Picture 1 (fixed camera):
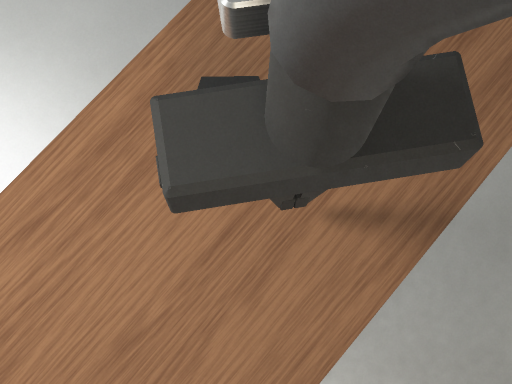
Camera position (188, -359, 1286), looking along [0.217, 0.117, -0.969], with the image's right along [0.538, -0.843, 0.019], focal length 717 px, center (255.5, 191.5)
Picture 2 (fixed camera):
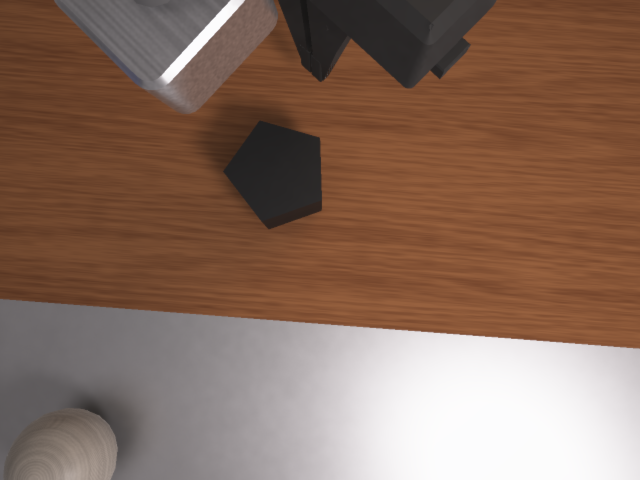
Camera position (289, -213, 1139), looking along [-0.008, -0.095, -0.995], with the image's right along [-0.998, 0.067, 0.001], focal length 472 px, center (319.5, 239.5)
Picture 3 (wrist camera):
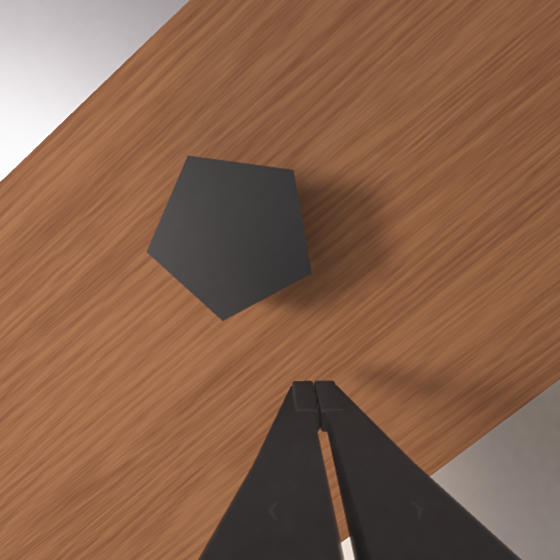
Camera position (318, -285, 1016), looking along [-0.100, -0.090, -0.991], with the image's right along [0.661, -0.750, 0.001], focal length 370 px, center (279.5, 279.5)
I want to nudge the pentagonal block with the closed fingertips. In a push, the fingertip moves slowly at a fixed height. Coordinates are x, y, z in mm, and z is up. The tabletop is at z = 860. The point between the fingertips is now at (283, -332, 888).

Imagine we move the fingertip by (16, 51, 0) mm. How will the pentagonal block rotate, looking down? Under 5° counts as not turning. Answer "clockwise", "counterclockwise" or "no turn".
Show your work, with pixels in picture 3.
The push goes from (313, 389) to (235, 262).
In picture 3, it goes mostly up.
The center of mass is at (238, 235).
The push's line passes left of the center of mass.
Pushing up, left of the center of mass, turns it clockwise.
Answer: clockwise

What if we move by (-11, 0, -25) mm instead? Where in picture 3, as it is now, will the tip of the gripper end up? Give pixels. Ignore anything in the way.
(291, 382)

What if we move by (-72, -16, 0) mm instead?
(220, 549)

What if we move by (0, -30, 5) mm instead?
(376, 448)

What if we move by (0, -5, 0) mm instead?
(322, 397)

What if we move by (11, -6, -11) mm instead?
(340, 367)
